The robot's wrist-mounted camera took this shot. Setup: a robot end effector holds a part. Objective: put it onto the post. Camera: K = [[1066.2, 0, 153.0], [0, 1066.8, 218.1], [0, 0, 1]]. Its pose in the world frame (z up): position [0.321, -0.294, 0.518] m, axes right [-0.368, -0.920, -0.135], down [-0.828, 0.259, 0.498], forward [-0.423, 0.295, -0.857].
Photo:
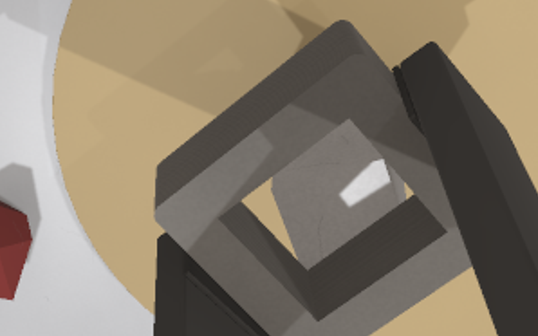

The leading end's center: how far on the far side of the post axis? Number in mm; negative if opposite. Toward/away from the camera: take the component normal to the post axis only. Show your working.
Leading end at (320, 179), post at (343, 222)
Gap along the axis ≈ 3.4 mm
Pushed straight on, it lands at (320, 170)
Its miss has a component of 52.8 px to the near side
Scale that way ≈ 4.77 px/mm
Offset = 52.8 / 4.77 = 11.1 mm
=> -11.1

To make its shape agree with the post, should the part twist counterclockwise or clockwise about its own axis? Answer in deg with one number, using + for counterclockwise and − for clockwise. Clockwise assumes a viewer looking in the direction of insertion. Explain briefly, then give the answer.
Across its leading end, its midline runs from (228, 247) to (419, 105)
Matched to the post, that would run from (207, 217) to (437, 139)
So it's rolled about 20° counterclockwise
=> -20

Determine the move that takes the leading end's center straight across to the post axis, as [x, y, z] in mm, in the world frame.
[-11.7, -0.7, 0.0]

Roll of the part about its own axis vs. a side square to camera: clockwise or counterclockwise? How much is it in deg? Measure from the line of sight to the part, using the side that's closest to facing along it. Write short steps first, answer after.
Across its leading end, its midline runs from (228, 247) to (419, 105)
Square to the camera, that would run from (205, 209) to (439, 147)
So it's rolled about 24° counterclockwise
=> Counterclockwise, 24°

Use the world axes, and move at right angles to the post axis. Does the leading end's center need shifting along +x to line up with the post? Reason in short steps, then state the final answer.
Move right ≈ 4.0 mm, along [-0.28, -0.96, 0.00]
Move to the far side ≈ 11.1 mm, along [-0.96, 0.28, 0.00]
x: 4.0 × -0.28 + 11.1 × -0.96 = -11.8 mm
=> No

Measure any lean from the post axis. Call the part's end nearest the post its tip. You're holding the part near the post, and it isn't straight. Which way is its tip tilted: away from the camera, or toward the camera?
away

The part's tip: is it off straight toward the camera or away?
Away, by 2°.

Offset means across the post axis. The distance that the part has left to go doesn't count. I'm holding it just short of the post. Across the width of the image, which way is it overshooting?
To the left.

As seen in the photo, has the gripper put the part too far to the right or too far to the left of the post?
It has put it too far to the left.

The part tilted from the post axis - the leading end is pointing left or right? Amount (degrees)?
Left, 7°

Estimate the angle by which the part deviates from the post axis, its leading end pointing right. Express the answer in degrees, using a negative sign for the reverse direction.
-7

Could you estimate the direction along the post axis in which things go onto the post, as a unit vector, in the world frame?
[0.00, 0.00, -1.00]

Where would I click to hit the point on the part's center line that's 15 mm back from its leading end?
(330, 218)

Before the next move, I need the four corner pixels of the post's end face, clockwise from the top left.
(271, 190), (383, 158), (414, 254), (306, 281)

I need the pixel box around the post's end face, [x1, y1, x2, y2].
[271, 158, 414, 281]

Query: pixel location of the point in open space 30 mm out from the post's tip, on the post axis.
(346, 315)

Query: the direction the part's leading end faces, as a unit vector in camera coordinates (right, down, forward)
[0.02, -0.47, 0.88]

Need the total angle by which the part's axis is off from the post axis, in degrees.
7°
